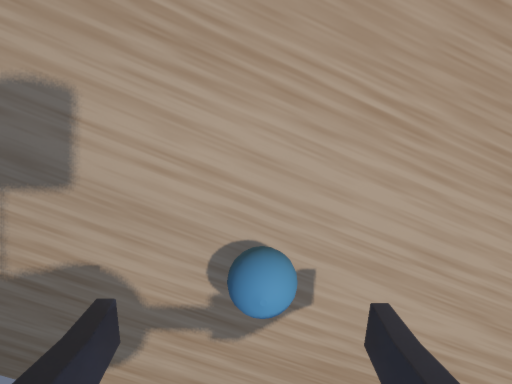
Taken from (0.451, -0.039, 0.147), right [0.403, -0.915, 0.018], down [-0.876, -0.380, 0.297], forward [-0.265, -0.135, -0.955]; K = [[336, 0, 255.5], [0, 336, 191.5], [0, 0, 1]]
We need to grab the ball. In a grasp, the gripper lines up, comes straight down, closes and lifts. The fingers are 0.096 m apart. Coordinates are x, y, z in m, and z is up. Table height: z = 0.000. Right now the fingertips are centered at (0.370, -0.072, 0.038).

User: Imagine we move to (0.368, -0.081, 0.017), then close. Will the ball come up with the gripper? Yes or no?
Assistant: Yes
